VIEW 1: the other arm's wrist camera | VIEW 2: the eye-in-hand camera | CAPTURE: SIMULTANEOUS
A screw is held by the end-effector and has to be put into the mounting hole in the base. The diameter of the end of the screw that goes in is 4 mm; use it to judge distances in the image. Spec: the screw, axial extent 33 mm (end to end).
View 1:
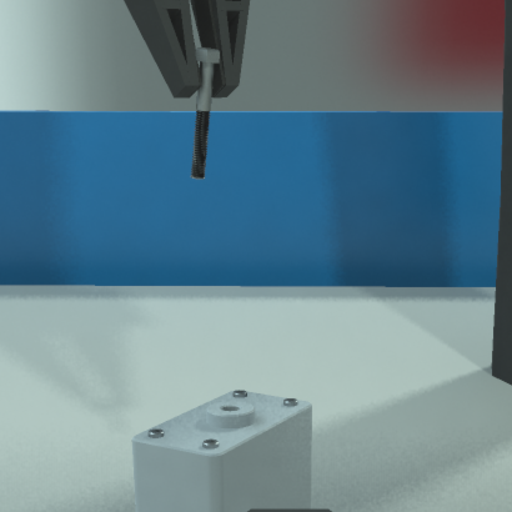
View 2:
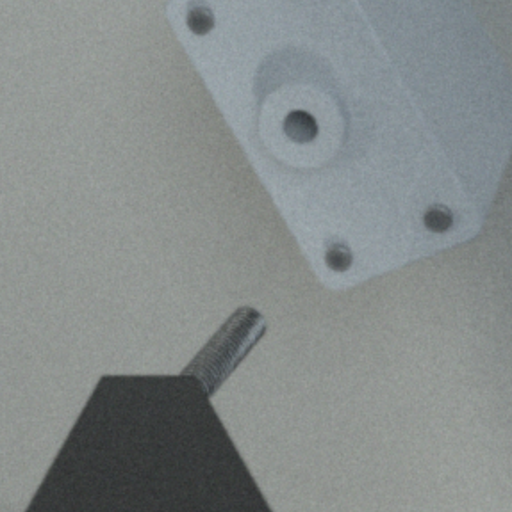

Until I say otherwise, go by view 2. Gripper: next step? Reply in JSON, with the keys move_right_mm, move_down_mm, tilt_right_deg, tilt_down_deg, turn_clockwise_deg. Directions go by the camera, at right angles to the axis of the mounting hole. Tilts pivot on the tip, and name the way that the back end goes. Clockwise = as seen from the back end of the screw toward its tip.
{"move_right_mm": -12.1, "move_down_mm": 3.0, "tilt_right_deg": 7, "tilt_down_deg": -4, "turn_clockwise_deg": 0}
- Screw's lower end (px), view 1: (197, 177)
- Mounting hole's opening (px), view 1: (230, 407)
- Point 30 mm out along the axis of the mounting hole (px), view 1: (229, 301)
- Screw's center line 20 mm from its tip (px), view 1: (204, 100)
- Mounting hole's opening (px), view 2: (299, 127)
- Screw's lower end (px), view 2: (250, 321)
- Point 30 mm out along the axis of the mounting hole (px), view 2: (235, 208)
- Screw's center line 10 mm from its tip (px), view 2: (207, 370)
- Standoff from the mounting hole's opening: 62 mm
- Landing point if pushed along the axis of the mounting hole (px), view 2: (380, 120)
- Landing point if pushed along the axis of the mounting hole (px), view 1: (203, 398)
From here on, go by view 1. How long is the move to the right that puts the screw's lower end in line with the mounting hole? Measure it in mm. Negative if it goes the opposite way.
+8
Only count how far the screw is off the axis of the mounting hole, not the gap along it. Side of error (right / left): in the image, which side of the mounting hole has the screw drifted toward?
Left
